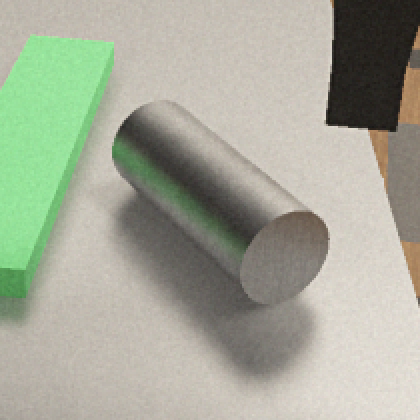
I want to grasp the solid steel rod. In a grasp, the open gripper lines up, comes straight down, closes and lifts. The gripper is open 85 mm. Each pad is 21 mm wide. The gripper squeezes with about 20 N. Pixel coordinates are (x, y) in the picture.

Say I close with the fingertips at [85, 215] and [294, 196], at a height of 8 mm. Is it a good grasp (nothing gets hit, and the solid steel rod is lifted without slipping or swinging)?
No.
